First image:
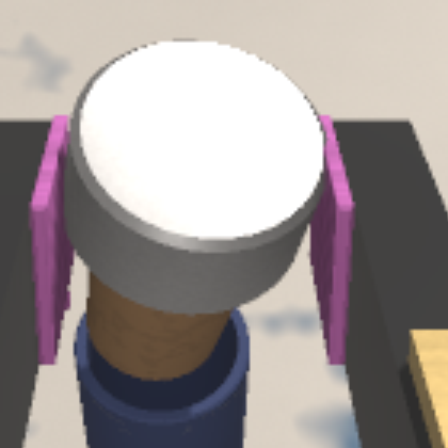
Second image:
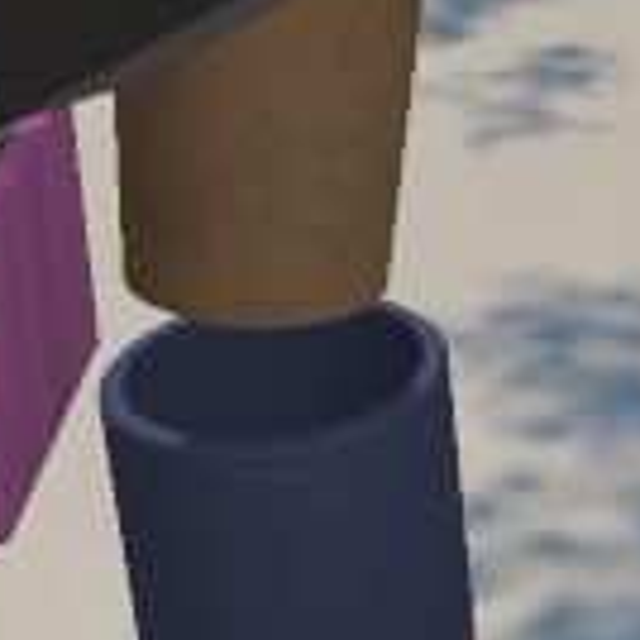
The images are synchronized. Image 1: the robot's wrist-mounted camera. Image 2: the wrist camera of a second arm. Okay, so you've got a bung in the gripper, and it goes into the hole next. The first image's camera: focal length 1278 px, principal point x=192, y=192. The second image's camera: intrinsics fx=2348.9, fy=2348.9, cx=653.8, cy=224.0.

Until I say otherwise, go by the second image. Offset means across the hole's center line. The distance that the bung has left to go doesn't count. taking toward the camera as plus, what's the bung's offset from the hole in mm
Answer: +1.2 mm

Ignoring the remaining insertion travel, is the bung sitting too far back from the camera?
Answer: No.

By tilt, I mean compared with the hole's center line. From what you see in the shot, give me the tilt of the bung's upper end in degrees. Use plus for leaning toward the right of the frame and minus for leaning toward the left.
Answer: 9°

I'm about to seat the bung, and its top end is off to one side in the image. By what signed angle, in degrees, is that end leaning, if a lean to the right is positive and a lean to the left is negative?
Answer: 9°

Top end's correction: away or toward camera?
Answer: toward
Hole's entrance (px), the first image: x=161, y=342
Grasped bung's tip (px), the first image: x=153, y=319
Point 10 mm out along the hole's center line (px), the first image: x=160, y=303
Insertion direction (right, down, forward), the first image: [0.00, 0.61, 0.79]
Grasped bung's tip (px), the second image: x=256, y=276
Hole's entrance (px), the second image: x=273, y=365
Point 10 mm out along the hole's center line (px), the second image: x=256, y=233
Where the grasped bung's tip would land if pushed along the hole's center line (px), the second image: x=269, y=373
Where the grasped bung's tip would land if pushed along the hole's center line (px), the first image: x=154, y=347

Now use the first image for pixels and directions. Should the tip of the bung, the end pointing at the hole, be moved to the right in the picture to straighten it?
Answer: Yes
